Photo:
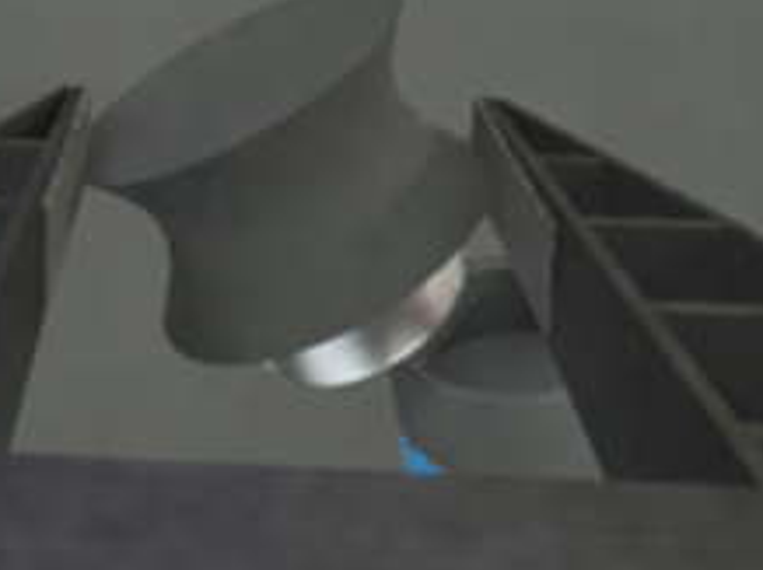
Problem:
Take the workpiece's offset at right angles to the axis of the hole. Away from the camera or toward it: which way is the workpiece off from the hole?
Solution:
toward
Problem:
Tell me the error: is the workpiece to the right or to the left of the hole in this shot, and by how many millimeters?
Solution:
To the left, 19.6 millimeters
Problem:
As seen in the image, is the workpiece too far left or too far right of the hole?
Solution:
Too far left
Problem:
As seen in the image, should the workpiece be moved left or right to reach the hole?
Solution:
Right
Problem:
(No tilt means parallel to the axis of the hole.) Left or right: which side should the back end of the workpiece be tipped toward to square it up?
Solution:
Right
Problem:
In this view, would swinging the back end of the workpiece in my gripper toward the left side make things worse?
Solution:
Yes
